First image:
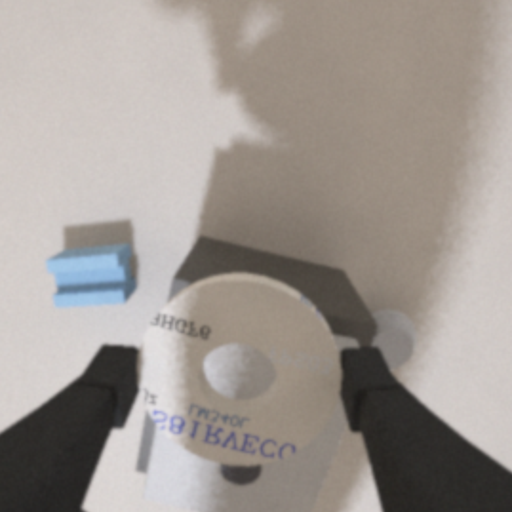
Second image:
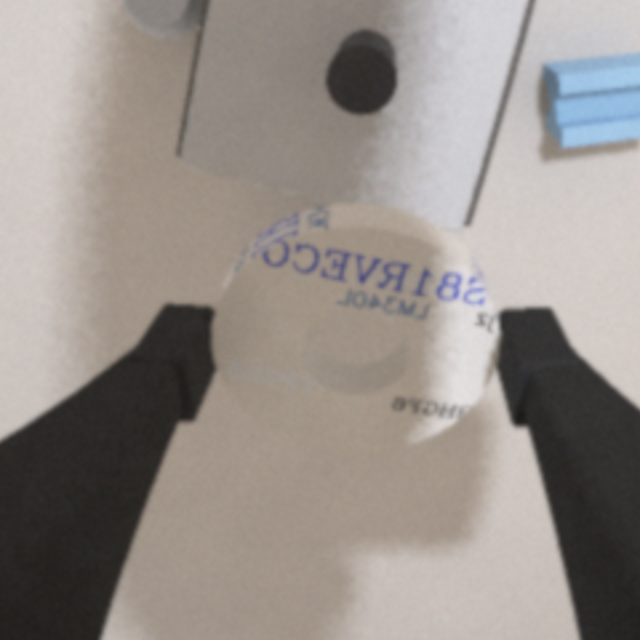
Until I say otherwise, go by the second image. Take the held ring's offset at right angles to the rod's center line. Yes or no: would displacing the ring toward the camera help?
Yes
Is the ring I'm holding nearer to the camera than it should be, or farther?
It's farther than it should be.
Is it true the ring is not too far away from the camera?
No
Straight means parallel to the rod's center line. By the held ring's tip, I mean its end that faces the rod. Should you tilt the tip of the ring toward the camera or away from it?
away
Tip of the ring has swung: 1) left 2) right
1
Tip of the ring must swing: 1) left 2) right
2
